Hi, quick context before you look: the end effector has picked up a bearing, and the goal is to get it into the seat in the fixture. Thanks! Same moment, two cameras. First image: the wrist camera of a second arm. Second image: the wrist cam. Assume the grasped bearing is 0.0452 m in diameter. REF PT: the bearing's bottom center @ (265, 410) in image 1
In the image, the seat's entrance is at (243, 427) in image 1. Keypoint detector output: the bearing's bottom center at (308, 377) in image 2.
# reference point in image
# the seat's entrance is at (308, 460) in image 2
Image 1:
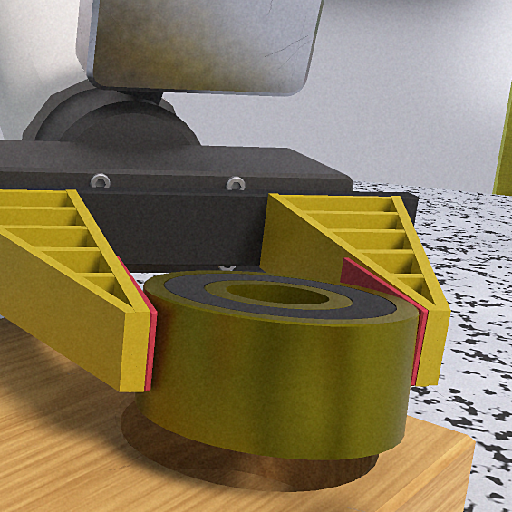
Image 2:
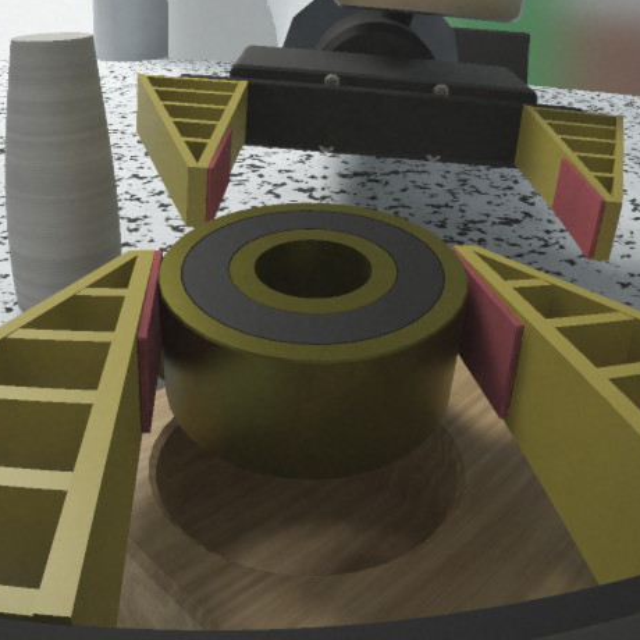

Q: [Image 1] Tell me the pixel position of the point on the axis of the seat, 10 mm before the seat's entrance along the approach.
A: (249, 376)
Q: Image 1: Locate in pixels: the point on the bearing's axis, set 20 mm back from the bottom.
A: (276, 296)
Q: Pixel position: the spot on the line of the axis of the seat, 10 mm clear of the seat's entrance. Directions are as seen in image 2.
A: (311, 408)
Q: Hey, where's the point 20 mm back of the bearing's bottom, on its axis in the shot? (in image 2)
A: (313, 270)
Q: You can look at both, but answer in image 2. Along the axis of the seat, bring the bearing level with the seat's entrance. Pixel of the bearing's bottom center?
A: (305, 418)
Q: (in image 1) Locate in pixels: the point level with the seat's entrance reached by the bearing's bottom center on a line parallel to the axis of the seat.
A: (260, 454)
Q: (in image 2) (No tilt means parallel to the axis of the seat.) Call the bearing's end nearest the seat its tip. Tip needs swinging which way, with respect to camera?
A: Toward the camera.
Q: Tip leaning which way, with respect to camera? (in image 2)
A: Away from the camera.
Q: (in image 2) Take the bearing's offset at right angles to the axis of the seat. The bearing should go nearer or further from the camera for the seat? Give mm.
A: Nearer, 10.9 mm.
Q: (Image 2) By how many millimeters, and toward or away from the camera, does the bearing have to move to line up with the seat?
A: 10.9 mm toward the camera.
